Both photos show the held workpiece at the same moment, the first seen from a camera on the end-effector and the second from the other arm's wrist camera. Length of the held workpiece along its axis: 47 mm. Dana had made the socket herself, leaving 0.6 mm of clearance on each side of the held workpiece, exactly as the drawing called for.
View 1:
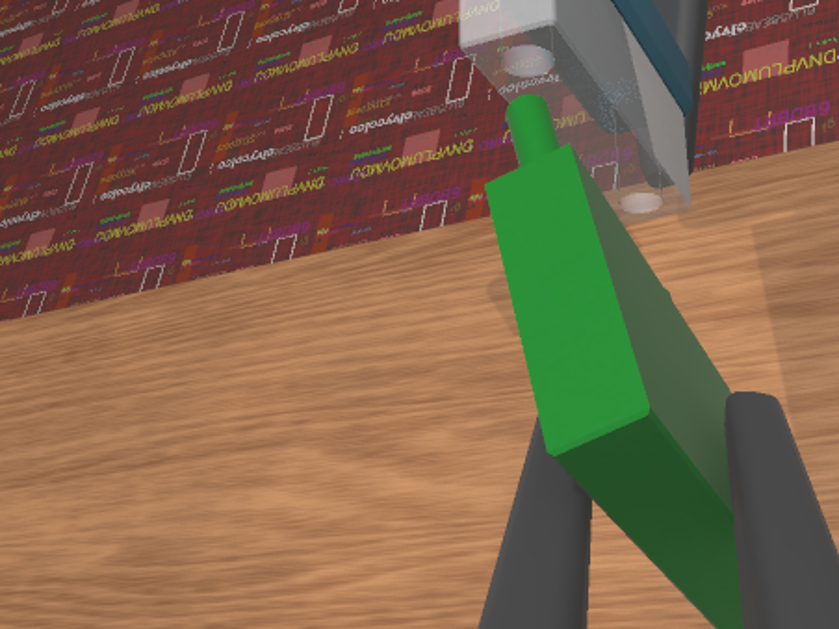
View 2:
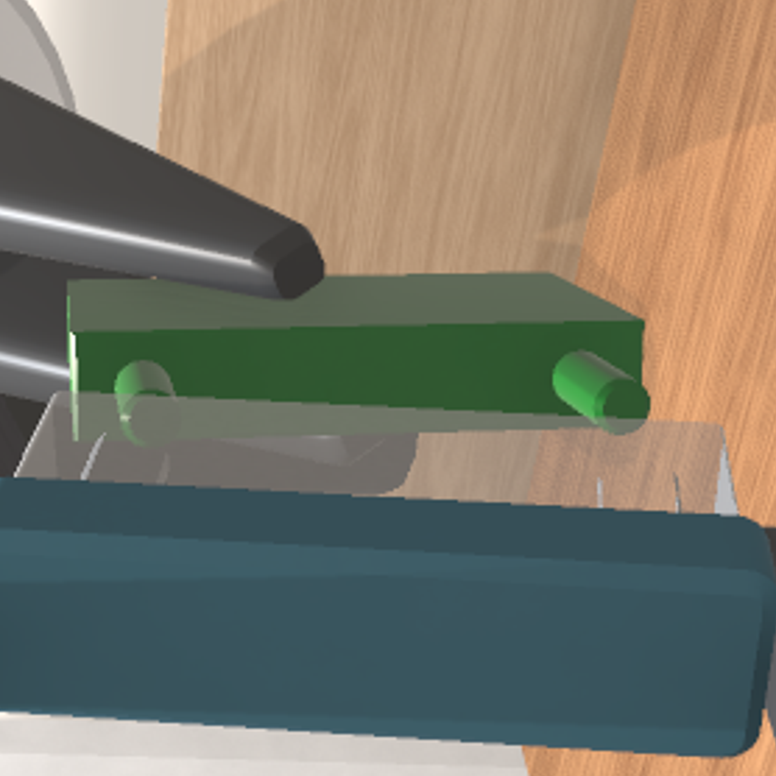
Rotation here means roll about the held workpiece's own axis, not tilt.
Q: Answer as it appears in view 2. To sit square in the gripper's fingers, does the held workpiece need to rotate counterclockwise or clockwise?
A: Counterclockwise
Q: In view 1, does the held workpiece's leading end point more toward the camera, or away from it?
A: Away
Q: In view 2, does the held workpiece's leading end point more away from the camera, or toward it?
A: Toward
